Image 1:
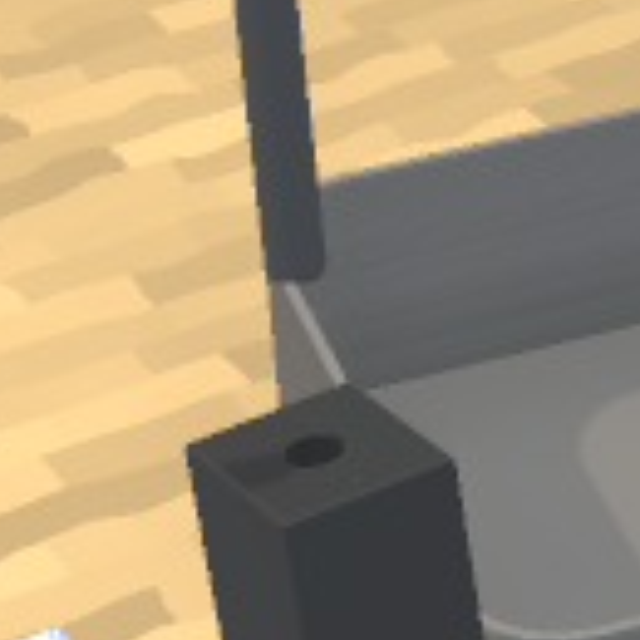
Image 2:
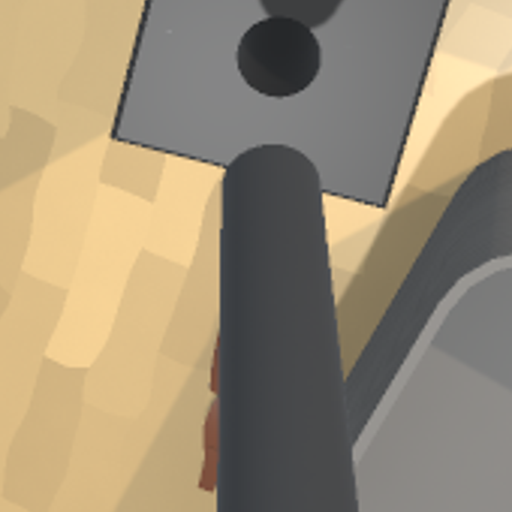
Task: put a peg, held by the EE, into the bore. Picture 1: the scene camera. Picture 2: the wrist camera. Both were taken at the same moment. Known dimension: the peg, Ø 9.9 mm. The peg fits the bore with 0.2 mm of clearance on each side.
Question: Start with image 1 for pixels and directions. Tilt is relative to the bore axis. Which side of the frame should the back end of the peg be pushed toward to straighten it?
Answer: Left
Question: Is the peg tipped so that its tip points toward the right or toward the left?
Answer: Its tip points toward the left.
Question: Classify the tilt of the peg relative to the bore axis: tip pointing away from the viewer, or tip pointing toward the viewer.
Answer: toward
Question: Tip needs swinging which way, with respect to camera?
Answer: Away from the camera.
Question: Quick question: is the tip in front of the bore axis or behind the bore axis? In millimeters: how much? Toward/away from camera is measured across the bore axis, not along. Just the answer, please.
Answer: 1.7 mm behind
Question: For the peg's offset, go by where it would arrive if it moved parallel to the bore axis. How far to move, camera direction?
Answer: 1.7 mm toward the camera.
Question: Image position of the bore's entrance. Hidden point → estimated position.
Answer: x=314, y=450
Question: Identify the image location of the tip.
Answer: x=297, y=276
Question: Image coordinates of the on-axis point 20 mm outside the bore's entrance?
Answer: x=294, y=339
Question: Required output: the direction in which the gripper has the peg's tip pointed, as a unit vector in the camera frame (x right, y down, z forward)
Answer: [0.09, 0.97, 0.23]
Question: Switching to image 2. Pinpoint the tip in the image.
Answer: x=270, y=182
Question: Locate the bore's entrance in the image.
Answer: x=279, y=57
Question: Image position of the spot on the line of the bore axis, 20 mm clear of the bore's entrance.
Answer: x=273, y=119
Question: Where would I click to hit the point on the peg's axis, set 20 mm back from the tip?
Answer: x=277, y=305
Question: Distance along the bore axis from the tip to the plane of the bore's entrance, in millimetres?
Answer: 29.9 mm
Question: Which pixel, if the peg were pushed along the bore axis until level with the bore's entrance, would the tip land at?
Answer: x=279, y=78
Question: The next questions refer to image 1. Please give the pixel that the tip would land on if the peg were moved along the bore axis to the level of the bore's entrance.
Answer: x=326, y=443
